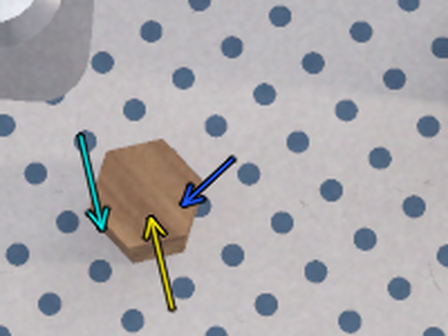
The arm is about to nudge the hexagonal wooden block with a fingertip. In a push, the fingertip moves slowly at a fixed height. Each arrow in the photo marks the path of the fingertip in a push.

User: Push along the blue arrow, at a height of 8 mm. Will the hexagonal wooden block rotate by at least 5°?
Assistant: Yes
